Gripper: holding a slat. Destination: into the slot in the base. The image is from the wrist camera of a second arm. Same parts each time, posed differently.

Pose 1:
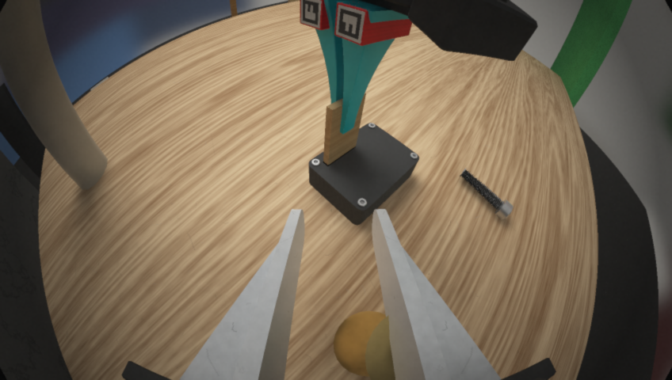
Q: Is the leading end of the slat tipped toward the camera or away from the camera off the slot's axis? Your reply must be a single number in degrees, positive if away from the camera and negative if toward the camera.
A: 0

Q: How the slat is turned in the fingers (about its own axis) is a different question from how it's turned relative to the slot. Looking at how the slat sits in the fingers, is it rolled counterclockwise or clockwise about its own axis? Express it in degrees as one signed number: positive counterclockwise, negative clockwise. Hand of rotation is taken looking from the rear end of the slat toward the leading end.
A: 0
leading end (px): [340, 153]
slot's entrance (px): [339, 154]
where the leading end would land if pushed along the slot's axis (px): [339, 154]
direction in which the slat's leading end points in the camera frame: [-0.08, 0.55, 0.83]
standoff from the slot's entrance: 1.3 mm

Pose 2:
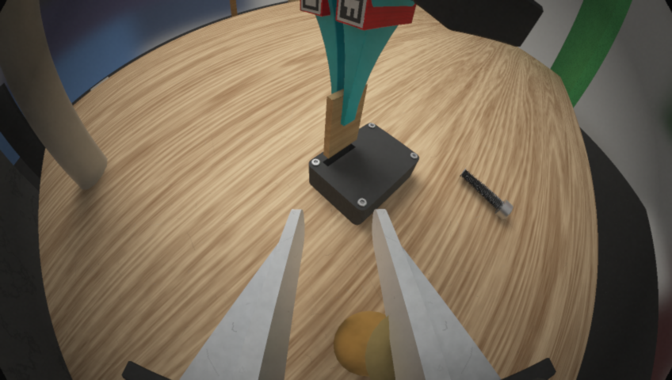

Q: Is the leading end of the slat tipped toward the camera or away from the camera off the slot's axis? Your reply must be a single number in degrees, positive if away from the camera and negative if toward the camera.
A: 0

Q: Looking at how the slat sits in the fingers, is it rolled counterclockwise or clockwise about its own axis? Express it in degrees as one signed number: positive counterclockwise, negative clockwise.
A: 0
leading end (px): [340, 146]
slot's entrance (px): [339, 154]
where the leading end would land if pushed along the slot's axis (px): [339, 154]
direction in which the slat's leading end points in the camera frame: [-0.08, 0.55, 0.83]
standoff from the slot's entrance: 8.7 mm

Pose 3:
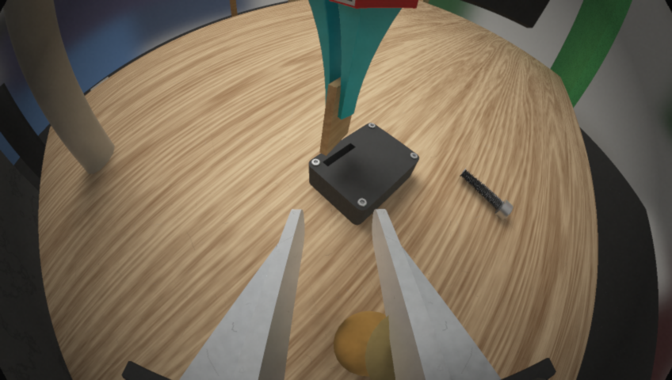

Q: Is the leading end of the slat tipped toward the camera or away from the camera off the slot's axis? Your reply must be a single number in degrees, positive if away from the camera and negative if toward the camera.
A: -4

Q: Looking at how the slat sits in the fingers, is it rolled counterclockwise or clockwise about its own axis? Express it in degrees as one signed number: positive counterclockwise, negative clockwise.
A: 20
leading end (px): [334, 142]
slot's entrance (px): [339, 154]
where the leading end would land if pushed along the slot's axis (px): [332, 159]
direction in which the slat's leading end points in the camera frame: [-0.14, 0.60, 0.79]
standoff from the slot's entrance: 19.7 mm

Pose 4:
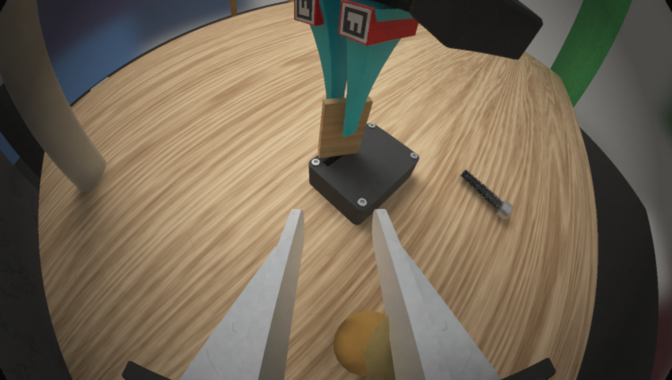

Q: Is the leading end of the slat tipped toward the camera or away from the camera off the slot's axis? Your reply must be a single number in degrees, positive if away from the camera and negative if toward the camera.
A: 2

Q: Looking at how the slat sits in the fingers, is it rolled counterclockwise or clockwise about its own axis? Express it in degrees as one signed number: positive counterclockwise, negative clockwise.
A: -29
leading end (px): [337, 153]
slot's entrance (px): [339, 154]
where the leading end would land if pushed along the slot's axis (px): [337, 156]
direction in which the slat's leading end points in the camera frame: [-0.12, 0.51, 0.85]
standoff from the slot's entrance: 3.6 mm
